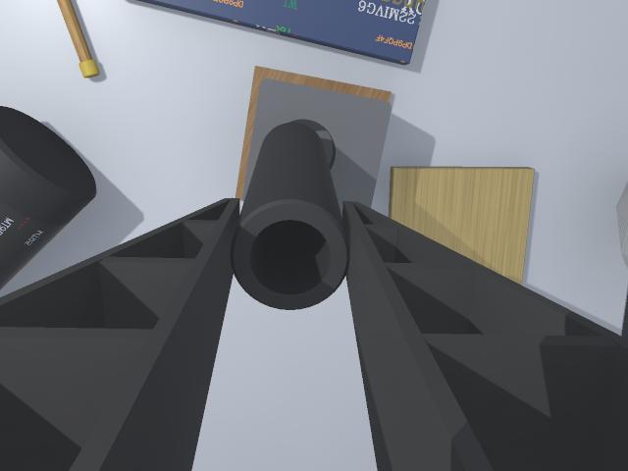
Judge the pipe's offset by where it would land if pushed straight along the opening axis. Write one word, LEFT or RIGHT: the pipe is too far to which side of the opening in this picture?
LEFT
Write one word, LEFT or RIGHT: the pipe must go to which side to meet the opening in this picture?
RIGHT
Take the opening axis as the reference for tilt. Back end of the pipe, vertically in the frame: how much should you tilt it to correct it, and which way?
6°, up
